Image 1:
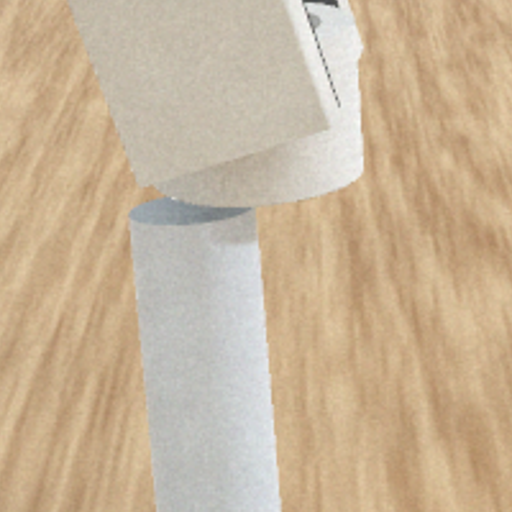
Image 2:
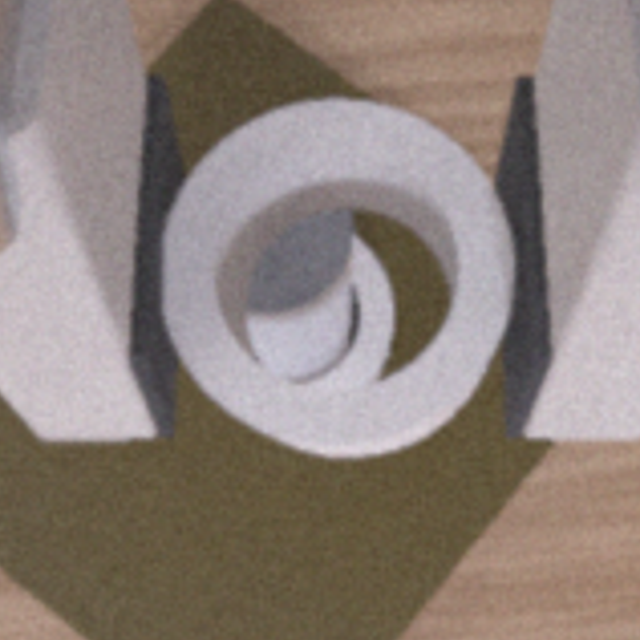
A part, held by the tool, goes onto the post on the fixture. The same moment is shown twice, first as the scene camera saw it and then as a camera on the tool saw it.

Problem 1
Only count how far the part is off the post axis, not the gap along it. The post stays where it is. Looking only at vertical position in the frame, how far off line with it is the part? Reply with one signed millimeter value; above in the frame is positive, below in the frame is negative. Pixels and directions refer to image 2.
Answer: -7.1 mm
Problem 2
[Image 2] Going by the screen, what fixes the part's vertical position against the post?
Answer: Bring it higher
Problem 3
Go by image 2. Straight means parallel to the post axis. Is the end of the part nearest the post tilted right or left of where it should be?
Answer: right
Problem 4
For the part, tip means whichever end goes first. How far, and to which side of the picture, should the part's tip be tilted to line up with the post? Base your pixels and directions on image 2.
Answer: 3° to the left
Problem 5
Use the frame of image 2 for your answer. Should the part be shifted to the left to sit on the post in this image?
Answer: Yes
